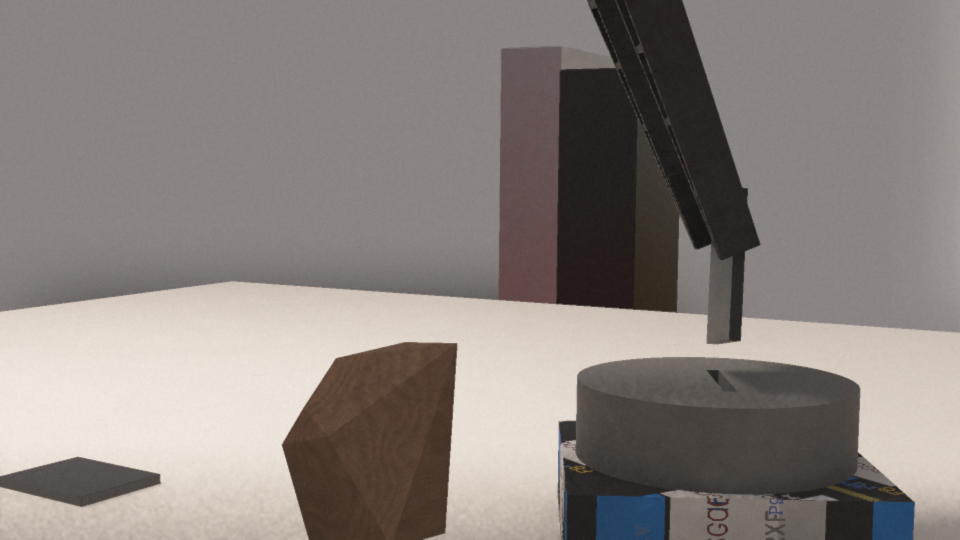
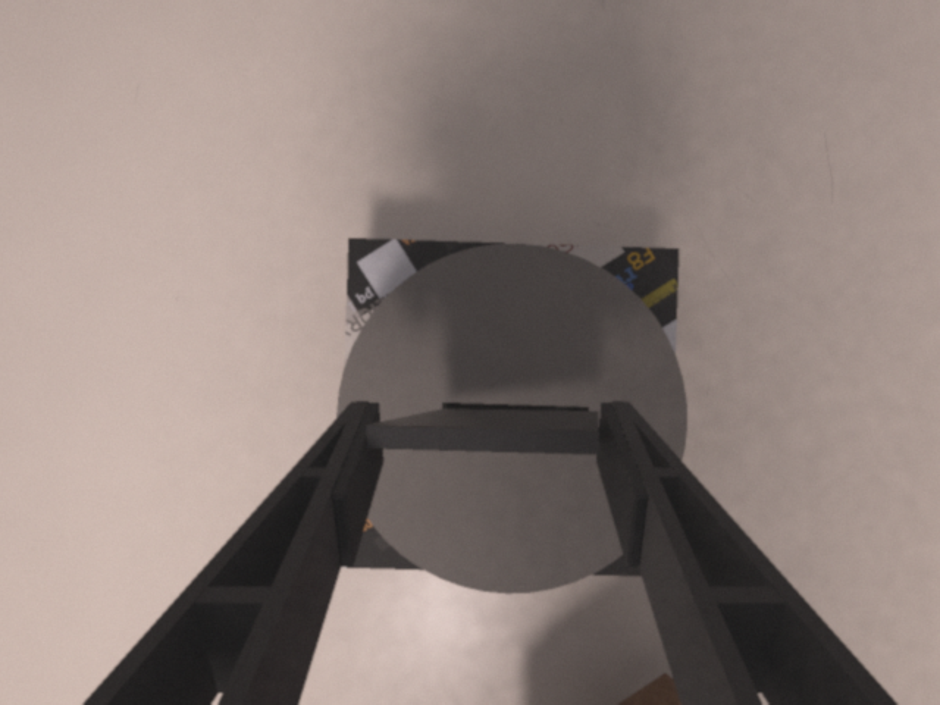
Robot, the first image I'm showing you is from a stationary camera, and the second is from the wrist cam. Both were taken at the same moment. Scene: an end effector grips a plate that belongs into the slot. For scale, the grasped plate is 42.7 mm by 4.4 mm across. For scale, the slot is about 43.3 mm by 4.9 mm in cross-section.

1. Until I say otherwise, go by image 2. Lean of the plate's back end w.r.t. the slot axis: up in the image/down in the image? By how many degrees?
3 degrees up

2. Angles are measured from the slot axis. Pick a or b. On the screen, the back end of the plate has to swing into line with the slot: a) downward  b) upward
a

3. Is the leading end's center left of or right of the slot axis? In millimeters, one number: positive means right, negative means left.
0

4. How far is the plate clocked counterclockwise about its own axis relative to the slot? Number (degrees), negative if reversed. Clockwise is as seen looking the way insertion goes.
+2

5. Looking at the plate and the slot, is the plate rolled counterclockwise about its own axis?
Yes

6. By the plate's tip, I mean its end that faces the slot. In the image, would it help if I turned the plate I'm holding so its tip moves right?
No

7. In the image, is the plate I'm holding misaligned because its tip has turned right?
Yes
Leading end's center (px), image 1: [722, 342]
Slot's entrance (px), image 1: [721, 380]
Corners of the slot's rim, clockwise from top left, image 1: [706, 370], [718, 370], [737, 391], [724, 391]
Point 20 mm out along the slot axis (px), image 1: [722, 327]
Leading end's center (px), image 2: [518, 418]
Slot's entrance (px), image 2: [515, 412]
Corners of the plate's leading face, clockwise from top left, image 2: [441, 408], [598, 411], [598, 427], [441, 424]
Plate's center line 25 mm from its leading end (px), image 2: [503, 425]
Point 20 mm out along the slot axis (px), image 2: [518, 421]
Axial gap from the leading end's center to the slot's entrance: 14 mm
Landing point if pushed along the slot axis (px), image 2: [515, 412]
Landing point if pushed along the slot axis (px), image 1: [721, 380]
